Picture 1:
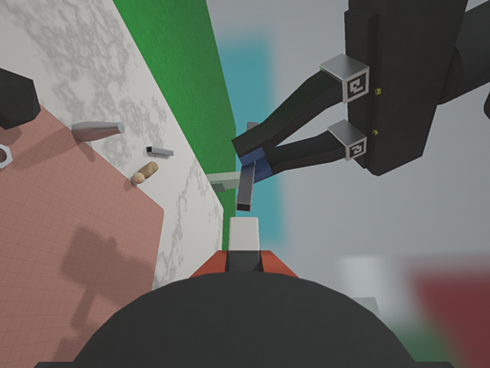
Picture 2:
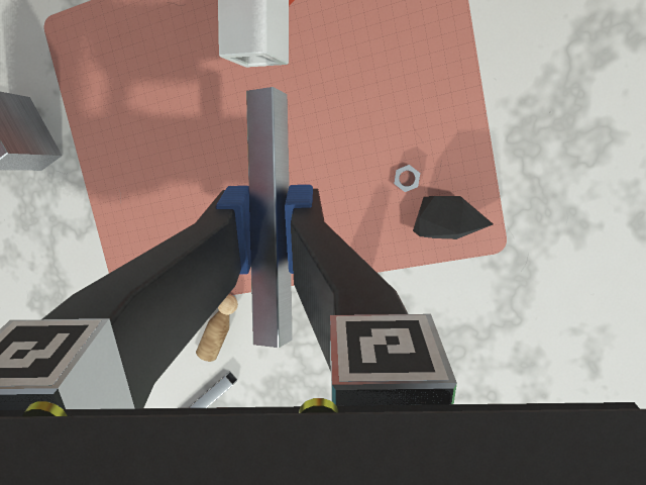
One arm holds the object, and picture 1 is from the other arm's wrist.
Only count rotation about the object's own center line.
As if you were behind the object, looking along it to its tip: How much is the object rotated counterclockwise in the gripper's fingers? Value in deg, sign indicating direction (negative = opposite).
+23

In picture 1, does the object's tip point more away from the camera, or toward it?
Toward
